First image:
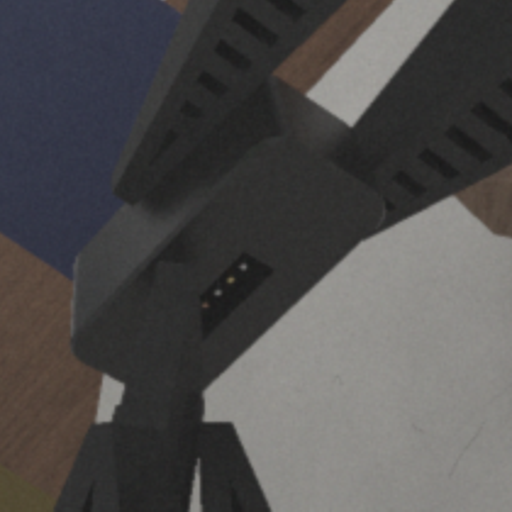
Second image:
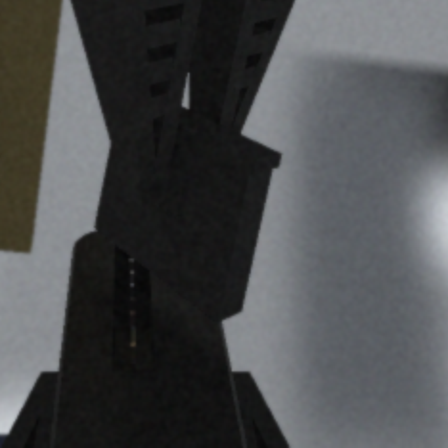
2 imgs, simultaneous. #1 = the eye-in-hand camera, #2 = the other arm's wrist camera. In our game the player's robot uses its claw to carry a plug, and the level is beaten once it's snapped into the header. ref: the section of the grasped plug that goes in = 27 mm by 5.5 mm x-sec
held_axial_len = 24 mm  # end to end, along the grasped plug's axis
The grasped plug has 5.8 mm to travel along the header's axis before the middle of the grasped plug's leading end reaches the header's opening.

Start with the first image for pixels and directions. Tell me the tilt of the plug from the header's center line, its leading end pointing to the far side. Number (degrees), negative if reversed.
2

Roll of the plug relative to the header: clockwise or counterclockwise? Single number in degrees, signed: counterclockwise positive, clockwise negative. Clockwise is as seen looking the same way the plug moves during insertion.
41

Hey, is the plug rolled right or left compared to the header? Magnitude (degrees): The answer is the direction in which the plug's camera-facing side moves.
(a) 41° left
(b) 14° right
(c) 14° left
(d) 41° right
a

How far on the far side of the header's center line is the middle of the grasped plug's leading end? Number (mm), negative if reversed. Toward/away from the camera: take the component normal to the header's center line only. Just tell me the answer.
-3.7

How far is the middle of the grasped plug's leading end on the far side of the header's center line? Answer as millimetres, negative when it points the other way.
-3.7

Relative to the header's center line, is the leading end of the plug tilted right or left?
right

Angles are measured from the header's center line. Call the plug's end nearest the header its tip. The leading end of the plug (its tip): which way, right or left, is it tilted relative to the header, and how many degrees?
Right, 14°

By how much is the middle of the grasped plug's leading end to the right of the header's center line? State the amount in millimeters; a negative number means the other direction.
-2.7

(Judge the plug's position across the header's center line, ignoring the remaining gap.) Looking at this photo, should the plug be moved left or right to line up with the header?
It should be moved right.

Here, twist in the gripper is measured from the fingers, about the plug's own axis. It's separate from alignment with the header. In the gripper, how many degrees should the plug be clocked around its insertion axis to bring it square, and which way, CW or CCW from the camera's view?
2° CW

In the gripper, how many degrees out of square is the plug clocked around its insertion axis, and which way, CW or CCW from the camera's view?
2° CCW
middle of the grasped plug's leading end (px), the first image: (182, 337)
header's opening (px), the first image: (199, 320)
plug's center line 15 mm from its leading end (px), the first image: (161, 441)
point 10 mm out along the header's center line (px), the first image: (206, 382)
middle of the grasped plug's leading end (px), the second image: (161, 268)
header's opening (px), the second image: (132, 297)
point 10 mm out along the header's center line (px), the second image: (132, 241)
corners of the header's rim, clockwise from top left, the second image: (114, 240), (148, 240), (156, 371), (112, 372)
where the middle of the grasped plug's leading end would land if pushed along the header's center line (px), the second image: (161, 300)
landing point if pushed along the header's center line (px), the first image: (179, 303)
